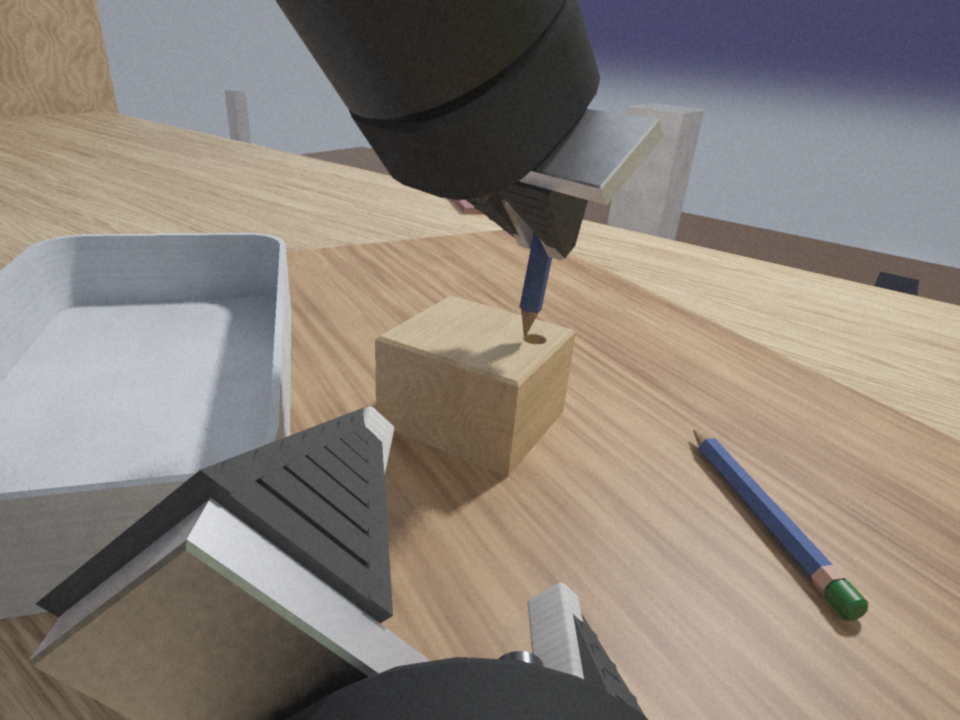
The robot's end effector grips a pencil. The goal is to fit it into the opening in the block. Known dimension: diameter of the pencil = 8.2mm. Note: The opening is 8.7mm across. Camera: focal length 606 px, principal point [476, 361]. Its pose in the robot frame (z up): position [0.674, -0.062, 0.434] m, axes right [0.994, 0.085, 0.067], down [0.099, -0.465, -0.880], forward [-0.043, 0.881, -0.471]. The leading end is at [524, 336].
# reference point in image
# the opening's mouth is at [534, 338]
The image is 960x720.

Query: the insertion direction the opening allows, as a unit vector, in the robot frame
[0.00, 0.00, -1.00]
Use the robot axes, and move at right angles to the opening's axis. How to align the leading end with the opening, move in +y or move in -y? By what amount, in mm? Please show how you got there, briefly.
Move right ≈ 3.6 mm, along [1.00, -0.04, 0.00]
Move away from the camera ≈ 3.5 mm, along [0.04, 1.00, 0.00]
y: 3.6 × -0.04 + 3.5 × 1.0 = 3.4 mm
Answer: +y, 3.4 mm
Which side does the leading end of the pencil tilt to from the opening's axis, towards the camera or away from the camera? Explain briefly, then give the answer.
If it were straight, the pencil would be seen about 65° from end-on
It's seen about 70° from end-on
Its upper end leans 70 - 65 = 5° away from the camera, so its leading end points towards the camera
Answer: Towards
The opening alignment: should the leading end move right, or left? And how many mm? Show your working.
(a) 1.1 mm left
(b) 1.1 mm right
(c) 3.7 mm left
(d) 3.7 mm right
Leading end at [524, 336], opening at [534, 338]
Gap along the axis ≈ 2.3 mm
Pushed straight in, it lands at [524, 341]
Its miss has a component of 10.0 px left
Scale that way ≈ 2.73 px/mm
Offset = 10.0 / 2.73 = 3.7 mm
Answer: d
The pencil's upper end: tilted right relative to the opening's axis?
Yes
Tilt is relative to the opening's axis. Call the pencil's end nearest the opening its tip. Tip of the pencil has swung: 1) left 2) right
1
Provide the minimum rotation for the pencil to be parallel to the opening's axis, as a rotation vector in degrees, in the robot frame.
[5, -5, 0]
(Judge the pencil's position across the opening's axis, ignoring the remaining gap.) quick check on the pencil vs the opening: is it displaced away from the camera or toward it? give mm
toward the camera, 3.5 mm
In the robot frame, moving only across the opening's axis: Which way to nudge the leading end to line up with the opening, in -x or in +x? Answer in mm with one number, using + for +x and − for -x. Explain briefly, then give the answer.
Move right ≈ 3.6 mm, along [1.00, -0.04, 0.00]
Move away from the camera ≈ 3.5 mm, along [0.04, 1.00, 0.00]
x: 3.6 × 1.0 + 3.5 × 0.04 = 3.7 mm
Answer: 3.7
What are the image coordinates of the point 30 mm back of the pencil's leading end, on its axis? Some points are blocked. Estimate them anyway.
[540, 255]
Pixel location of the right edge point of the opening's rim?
[546, 340]
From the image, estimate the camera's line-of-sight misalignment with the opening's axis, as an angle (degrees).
65°
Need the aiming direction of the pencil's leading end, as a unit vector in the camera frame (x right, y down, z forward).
[-0.15, 0.91, 0.39]
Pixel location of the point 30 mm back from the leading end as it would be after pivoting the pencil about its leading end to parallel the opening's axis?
[534, 256]
